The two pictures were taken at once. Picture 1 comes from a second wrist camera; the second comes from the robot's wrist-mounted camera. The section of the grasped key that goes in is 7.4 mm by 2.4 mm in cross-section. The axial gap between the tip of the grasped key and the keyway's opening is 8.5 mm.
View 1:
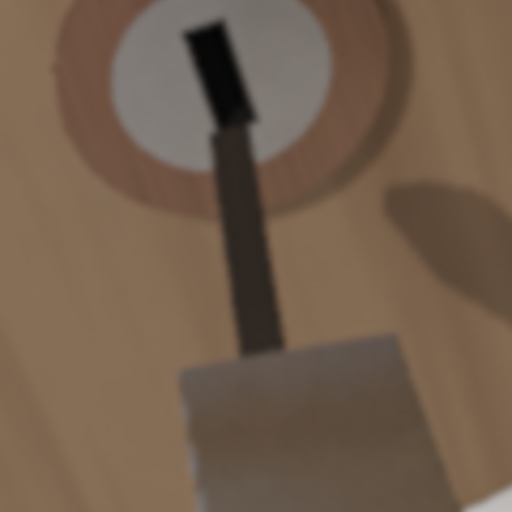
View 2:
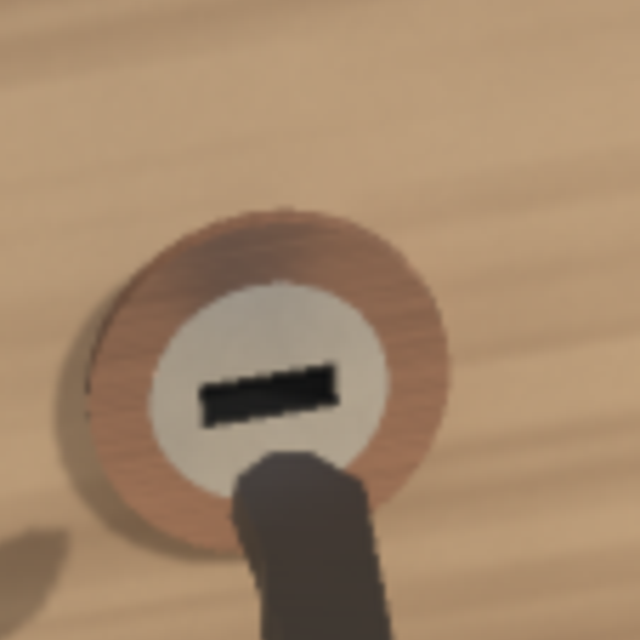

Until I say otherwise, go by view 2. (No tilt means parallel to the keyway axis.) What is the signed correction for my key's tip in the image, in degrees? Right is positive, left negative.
-3.1°

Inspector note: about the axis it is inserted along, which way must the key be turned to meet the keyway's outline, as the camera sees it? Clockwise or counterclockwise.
counterclockwise

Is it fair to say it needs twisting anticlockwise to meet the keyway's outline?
Yes

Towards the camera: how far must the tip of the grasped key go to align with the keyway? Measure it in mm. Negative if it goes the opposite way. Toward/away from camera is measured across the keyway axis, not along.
0.0

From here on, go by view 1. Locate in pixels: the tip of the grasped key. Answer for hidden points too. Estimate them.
[230, 151]

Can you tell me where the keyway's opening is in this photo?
[220, 77]

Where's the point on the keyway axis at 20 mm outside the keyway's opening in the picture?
[244, 264]

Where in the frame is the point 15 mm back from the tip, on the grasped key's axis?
[254, 311]

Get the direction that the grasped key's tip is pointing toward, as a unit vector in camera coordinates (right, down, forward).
[0.02, -0.74, 0.67]

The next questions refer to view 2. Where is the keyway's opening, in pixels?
[268, 395]

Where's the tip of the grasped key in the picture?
[288, 470]

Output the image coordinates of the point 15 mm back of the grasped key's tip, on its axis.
[309, 625]

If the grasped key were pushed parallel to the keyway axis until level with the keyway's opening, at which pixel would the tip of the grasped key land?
[269, 395]

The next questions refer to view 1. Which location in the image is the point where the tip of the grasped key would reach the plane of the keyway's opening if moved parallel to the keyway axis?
[220, 76]

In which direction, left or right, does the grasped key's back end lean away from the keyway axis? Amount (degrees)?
Right, 0.8°
